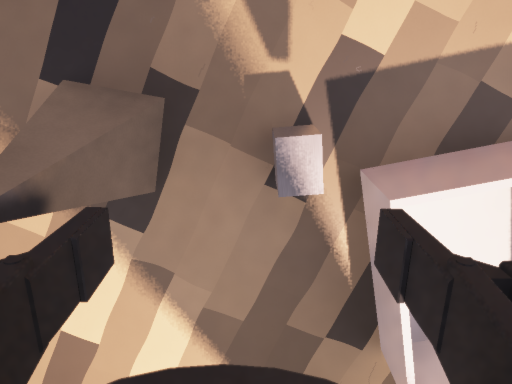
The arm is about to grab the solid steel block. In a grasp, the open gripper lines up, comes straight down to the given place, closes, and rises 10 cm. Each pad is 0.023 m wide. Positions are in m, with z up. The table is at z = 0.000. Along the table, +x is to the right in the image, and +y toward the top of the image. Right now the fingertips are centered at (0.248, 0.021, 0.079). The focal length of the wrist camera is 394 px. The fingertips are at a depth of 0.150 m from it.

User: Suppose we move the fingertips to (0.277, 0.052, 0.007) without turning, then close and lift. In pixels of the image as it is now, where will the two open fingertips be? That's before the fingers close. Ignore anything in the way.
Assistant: (205, 124) and (396, 125)

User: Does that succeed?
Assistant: Yes.

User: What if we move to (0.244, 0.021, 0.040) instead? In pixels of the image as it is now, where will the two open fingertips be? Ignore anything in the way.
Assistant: (131, 200) and (344, 201)

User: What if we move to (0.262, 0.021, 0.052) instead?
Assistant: (164, 210) and (390, 211)

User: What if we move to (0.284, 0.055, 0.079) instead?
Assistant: (201, 148) and (485, 150)

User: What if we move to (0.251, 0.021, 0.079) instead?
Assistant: (118, 235) and (382, 236)

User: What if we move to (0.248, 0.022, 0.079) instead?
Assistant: (111, 234) and (376, 235)

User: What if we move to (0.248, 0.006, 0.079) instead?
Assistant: (116, 270) and (372, 271)

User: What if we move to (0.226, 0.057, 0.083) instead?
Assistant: (30, 143) and (326, 145)

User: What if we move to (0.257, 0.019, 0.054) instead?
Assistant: (151, 216) and (379, 217)
